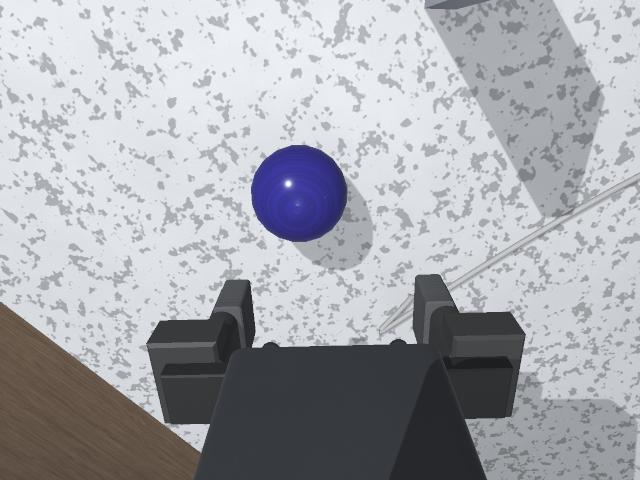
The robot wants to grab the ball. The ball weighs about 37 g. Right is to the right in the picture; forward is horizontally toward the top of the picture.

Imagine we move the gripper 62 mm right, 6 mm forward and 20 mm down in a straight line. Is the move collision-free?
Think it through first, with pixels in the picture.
Path of the gripper's tip: [333, 304] to [482, 268]
Height above the table: 97 mm to 77 mm
Nothing is in the way.
Answer: Yes
